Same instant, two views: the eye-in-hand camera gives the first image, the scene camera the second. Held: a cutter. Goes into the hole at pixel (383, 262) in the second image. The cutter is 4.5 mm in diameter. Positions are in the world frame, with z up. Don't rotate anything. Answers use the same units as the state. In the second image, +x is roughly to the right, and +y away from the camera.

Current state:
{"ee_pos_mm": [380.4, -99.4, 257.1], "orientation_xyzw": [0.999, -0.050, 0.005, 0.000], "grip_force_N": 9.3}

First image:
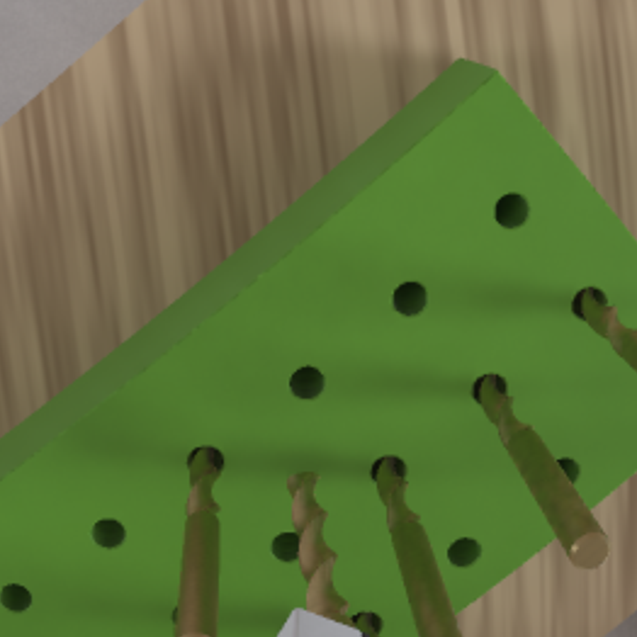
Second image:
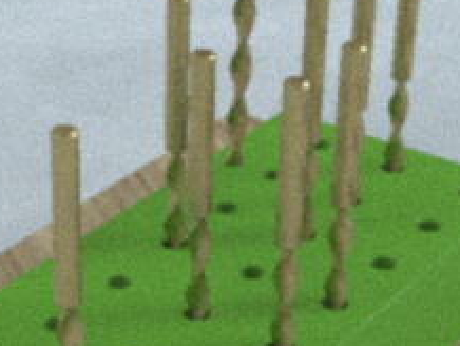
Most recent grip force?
9.3 N

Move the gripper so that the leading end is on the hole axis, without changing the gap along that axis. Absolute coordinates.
[410.9, -109.8, 257.1]
